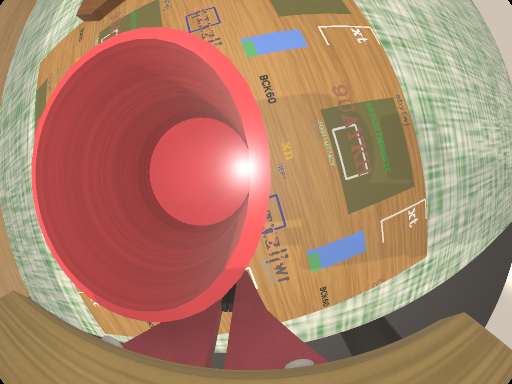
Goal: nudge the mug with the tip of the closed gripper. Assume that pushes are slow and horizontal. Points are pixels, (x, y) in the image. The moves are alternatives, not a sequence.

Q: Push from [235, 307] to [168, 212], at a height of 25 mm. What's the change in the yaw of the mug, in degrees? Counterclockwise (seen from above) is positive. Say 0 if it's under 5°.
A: -8

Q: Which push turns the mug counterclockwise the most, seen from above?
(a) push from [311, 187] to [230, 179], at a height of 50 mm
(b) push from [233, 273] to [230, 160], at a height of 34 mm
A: (b)
